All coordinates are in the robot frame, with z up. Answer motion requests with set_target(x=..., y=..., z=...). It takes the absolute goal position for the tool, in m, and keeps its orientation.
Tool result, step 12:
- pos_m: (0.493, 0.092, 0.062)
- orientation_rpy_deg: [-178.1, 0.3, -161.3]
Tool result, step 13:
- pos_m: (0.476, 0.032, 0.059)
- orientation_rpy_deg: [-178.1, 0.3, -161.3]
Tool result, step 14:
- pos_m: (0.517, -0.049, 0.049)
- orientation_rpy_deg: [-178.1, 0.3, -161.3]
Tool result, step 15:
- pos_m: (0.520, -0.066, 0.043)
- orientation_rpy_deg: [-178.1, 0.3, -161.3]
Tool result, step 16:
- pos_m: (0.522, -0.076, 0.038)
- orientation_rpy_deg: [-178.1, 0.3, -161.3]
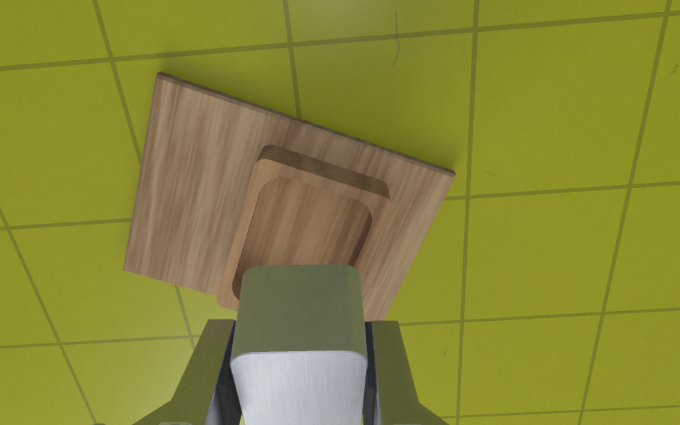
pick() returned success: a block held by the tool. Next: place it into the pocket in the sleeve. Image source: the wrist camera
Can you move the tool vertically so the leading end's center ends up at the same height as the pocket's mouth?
set_target(x=0.522, y=-0.076, z=0.016)
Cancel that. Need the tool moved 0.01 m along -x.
set_target(x=0.512, y=-0.076, z=0.038)
